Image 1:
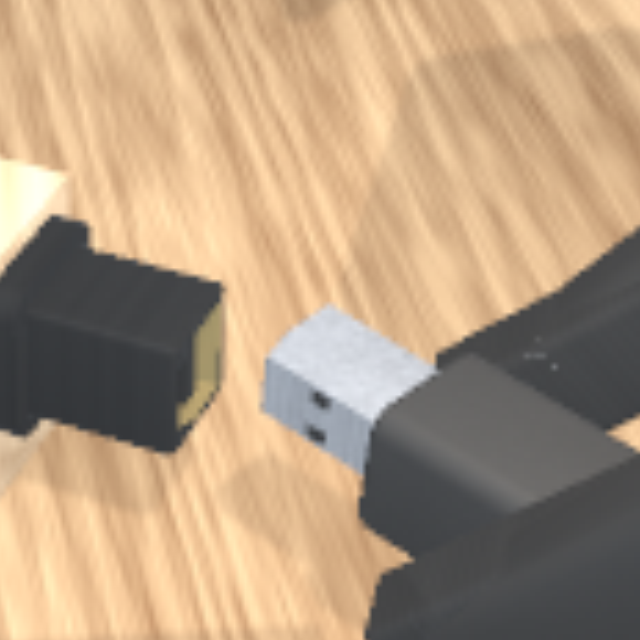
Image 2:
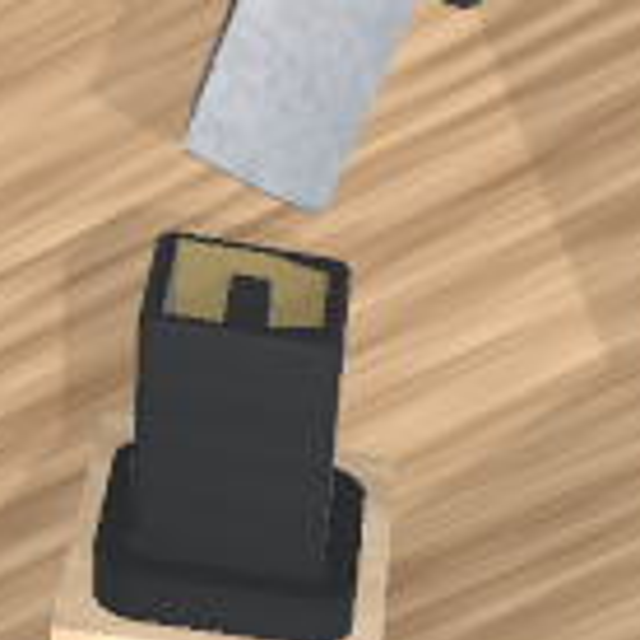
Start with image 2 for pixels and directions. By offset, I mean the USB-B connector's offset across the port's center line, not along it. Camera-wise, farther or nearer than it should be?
Nearer
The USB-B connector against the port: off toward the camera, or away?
toward the camera
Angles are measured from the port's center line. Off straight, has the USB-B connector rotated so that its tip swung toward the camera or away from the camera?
Toward the camera
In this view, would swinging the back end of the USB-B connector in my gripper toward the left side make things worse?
No
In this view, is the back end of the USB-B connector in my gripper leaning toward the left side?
No
